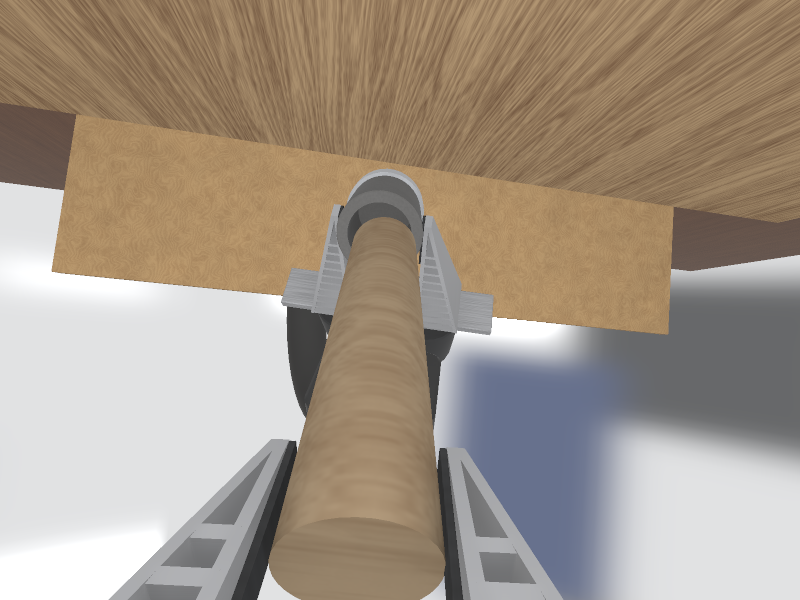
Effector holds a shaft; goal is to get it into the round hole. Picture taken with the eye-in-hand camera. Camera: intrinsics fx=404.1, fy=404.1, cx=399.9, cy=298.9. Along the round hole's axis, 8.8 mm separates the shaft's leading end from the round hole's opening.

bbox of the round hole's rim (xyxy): [347, 202, 411, 265]

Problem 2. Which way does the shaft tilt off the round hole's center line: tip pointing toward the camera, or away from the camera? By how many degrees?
toward, 5°
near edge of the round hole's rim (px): (386, 203)
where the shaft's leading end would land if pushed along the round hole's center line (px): (385, 240)

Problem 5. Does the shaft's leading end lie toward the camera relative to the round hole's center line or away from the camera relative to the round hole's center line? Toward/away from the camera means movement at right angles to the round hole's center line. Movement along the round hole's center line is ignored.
away

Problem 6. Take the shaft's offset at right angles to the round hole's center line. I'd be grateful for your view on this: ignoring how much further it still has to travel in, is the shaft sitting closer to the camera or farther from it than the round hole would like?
farther
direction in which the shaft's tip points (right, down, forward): [0.00, -0.50, 0.87]
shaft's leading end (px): (384, 247)
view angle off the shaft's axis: 23°
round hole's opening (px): (379, 234)

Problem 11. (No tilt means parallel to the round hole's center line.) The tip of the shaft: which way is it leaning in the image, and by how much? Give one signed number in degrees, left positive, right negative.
2°

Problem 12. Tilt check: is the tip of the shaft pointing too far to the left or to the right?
left
